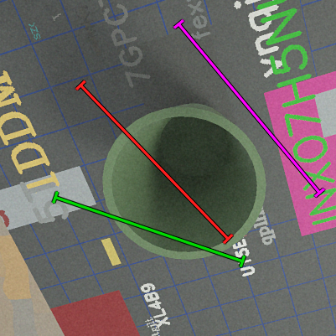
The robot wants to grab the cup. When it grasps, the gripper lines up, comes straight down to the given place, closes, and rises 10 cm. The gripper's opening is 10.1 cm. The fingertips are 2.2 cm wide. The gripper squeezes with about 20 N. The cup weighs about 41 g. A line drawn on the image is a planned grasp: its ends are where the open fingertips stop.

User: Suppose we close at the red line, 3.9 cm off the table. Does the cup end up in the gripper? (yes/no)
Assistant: yes
